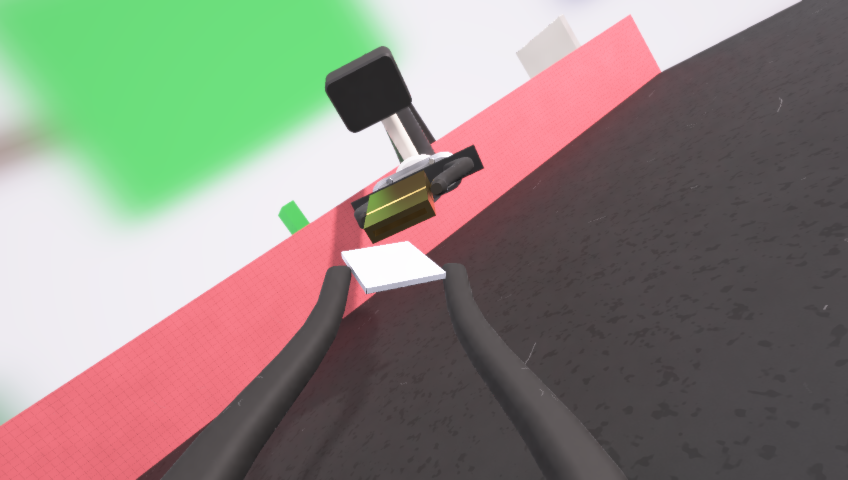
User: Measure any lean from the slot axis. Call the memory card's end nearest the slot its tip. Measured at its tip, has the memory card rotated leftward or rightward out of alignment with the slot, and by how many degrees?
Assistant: Leftward, 19°
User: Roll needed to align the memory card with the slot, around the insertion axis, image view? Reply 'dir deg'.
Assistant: ccw 26
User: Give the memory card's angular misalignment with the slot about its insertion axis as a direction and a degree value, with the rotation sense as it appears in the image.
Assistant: clockwise 26 deg
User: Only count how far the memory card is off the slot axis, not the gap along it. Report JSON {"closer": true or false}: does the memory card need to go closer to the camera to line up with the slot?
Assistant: {"closer": false}
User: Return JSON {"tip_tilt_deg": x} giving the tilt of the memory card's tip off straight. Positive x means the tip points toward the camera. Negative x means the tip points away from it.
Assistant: {"tip_tilt_deg": -11}
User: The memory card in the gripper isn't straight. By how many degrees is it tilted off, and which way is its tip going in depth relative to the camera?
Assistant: 11°, tip away from the camera
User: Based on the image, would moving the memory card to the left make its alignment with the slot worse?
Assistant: Yes
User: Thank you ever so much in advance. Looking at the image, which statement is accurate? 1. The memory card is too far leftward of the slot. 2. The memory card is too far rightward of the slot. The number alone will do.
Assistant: 1
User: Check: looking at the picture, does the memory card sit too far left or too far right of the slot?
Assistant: Too far left
